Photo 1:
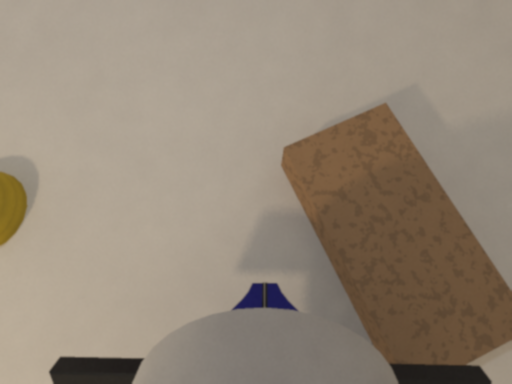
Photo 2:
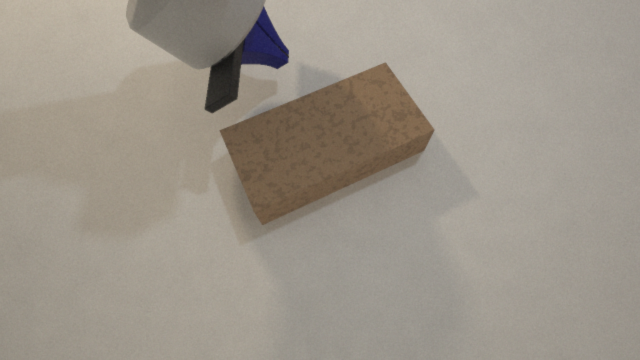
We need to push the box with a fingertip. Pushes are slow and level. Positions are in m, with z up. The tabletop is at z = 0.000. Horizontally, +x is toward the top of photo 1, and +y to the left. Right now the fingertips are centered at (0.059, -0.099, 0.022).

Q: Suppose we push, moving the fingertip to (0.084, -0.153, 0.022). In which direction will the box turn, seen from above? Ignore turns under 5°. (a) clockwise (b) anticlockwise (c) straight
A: c
